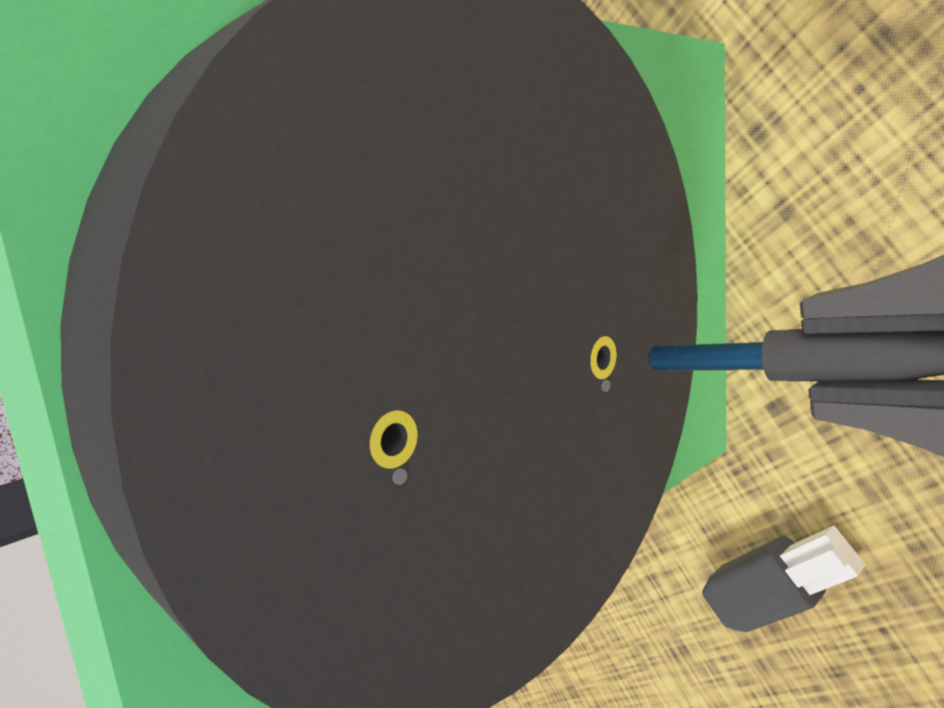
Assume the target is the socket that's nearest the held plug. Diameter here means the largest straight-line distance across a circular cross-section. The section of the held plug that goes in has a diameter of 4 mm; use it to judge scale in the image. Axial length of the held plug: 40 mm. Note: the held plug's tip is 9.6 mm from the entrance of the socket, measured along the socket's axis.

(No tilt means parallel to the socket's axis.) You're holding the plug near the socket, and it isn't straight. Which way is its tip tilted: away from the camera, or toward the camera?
toward

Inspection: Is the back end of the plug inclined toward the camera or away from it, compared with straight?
The back end is inclined 2° away from the camera.

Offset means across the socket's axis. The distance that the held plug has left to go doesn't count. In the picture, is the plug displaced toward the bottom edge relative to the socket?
No

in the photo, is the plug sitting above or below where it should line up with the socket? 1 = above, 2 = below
1

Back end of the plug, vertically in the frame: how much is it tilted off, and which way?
7°, up

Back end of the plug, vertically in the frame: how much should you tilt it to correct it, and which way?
7°, down
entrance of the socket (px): (603,357)
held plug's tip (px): (652,358)
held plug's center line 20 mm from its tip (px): (786,355)
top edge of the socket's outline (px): (605,345)
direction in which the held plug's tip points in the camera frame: [-0.72, 0.02, 0.69]
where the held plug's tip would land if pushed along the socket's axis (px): (602,352)
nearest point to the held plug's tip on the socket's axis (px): (653,364)
